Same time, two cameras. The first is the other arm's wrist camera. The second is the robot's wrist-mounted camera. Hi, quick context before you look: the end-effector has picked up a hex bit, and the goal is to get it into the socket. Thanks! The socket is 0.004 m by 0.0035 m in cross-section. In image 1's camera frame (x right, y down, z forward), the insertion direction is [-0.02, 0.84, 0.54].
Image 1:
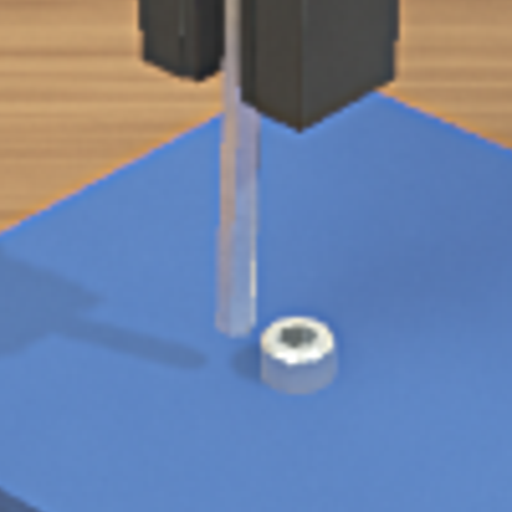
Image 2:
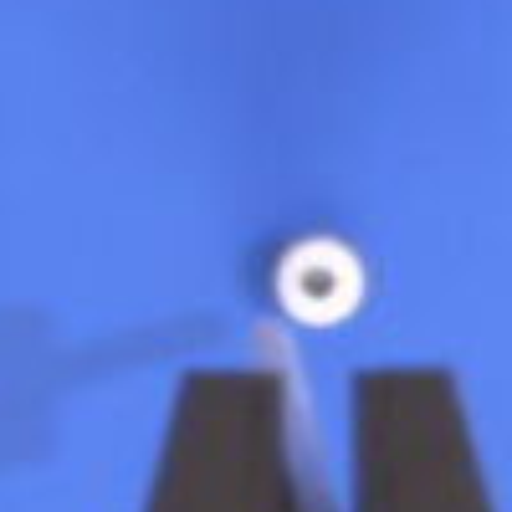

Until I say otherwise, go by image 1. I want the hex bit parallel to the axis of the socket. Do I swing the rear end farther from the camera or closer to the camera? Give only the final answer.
farther
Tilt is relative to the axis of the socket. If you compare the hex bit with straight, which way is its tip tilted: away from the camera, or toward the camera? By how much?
Away from the camera, 5.9 degrees
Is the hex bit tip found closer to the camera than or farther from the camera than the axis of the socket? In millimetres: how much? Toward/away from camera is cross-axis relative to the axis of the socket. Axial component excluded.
0.1 mm closer
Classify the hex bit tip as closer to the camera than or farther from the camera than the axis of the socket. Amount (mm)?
0.1 mm closer
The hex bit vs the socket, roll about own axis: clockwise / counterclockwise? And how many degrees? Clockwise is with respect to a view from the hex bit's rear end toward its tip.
Hard to tell from this view: somewhere between 14.0° clockwise and 13.0° counterclockwise. A closer look or another angle would help.
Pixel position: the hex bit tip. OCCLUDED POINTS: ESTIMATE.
(234, 326)
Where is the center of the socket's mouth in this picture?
(297, 336)
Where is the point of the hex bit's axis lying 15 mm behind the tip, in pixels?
(239, 197)
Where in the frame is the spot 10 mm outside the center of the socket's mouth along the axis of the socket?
(296, 245)
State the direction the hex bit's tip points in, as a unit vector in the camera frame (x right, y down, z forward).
[-0.07, 0.78, 0.62]
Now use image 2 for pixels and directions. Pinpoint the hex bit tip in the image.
(268, 335)
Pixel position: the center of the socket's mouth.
(319, 283)
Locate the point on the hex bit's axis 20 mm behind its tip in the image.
(292, 432)
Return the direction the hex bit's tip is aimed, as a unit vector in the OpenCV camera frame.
[-0.11, -0.37, 0.92]
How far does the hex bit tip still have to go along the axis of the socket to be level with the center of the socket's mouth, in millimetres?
1.2 mm
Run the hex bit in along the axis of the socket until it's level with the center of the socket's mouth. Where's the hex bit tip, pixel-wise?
(268, 331)
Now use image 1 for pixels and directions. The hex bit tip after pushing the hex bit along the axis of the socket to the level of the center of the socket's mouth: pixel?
(234, 337)
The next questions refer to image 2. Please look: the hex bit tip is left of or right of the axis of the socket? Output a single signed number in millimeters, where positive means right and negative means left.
-4.0
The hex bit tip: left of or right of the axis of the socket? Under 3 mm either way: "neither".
left
